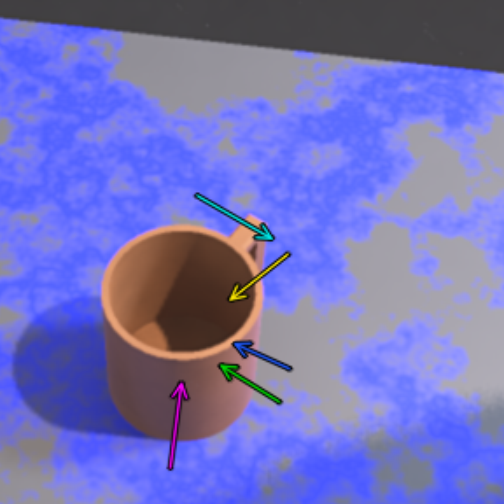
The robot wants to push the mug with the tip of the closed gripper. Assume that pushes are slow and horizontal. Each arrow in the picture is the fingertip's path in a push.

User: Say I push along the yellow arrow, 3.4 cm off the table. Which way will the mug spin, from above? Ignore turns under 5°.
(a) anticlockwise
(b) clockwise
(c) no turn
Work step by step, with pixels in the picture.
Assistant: The push goes from [288, 254] to [230, 299].
In the picture, it goes mostly left.
The center of mass is at [188, 334].
The push's line passes through the center of mass.
Pushing left, through the center of mass, slides it with almost no turn.
Answer: c
